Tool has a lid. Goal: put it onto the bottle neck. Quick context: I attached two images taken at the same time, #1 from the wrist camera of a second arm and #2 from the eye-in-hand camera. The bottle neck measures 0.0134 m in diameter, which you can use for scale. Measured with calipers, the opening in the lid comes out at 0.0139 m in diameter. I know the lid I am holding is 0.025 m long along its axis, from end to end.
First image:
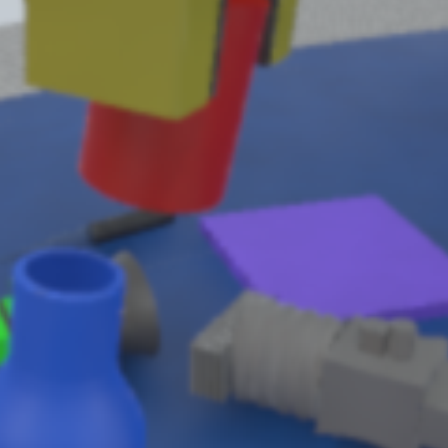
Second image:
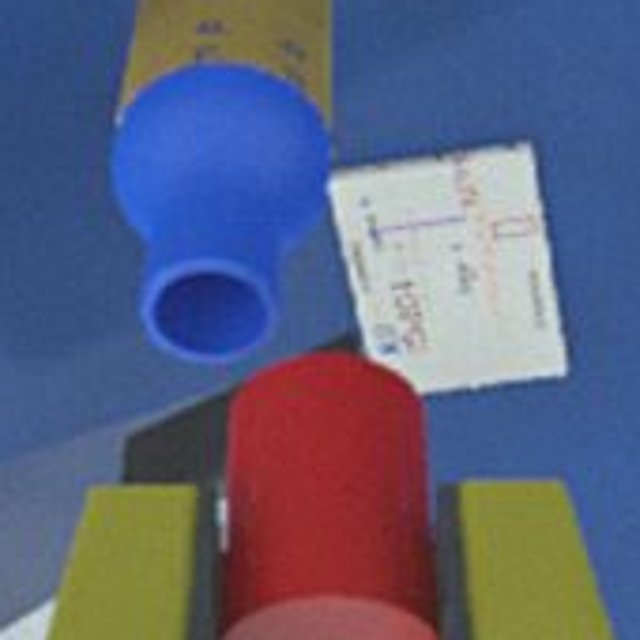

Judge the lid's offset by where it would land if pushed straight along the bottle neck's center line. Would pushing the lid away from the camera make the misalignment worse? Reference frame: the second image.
Yes
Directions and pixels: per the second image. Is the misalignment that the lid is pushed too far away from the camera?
Yes
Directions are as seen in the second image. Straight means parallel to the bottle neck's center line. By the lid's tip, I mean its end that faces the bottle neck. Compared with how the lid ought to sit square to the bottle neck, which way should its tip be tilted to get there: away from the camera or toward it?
Away from the camera
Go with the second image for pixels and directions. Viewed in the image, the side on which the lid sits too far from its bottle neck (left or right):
Right
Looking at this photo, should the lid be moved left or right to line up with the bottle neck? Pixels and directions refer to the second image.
It should be moved left.
